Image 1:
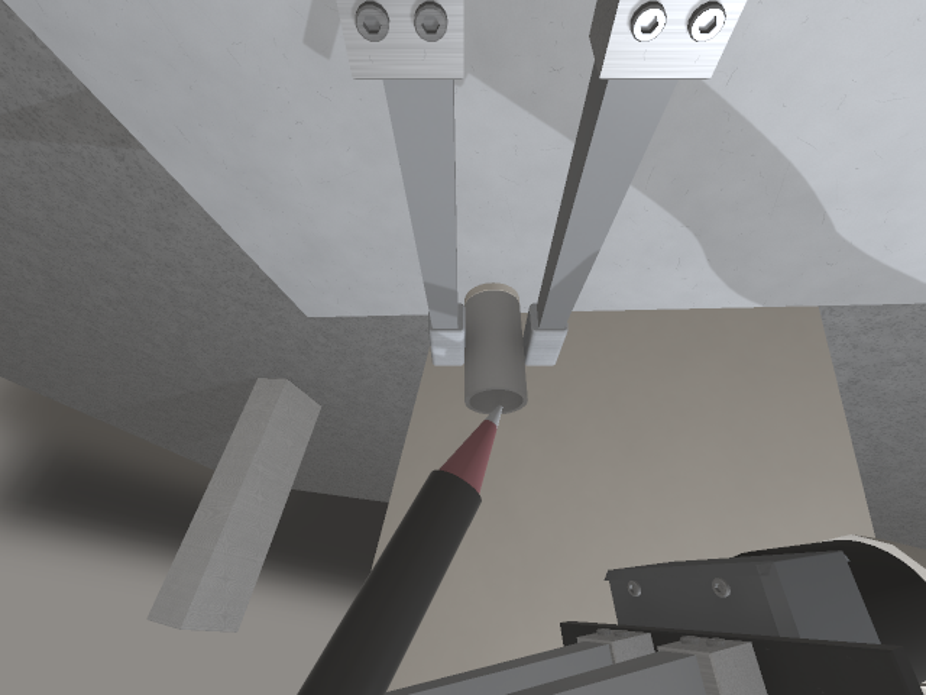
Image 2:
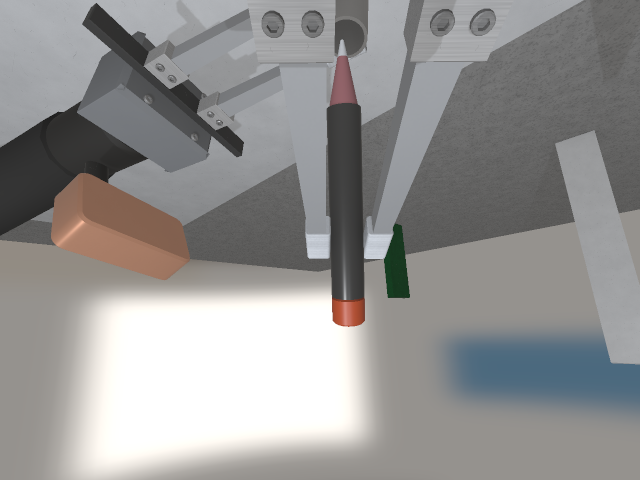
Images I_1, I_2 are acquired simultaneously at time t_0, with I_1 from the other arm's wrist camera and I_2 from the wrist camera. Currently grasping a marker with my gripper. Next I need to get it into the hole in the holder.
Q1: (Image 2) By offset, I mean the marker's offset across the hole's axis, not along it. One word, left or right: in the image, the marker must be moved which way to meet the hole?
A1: right
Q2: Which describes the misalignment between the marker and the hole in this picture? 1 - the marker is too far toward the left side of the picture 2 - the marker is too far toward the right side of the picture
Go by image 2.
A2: 1
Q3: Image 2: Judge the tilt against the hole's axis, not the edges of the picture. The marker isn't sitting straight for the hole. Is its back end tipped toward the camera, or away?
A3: Away
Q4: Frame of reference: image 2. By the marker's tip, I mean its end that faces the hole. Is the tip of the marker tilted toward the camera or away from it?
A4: toward
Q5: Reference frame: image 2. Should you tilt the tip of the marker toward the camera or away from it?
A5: away
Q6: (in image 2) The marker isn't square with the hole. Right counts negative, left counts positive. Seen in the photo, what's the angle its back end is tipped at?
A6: -5°
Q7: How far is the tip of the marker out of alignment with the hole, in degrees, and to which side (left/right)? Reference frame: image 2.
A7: 5 degrees, left
